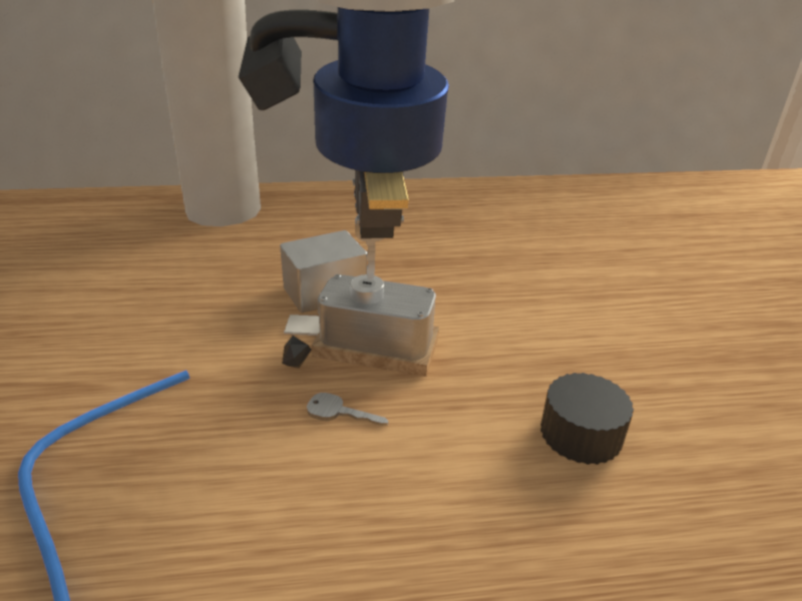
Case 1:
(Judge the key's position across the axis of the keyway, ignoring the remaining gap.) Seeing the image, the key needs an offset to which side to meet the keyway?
The left
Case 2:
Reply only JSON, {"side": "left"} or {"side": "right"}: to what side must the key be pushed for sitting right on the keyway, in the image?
{"side": "left"}
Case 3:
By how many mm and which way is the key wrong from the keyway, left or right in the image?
2 mm right
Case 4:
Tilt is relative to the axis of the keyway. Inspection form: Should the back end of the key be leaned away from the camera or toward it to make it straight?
The back end should be leaned 6° away from the camera.
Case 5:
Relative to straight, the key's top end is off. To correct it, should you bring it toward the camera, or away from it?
away
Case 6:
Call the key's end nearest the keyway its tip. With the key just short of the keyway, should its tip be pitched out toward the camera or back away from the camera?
Out toward the camera
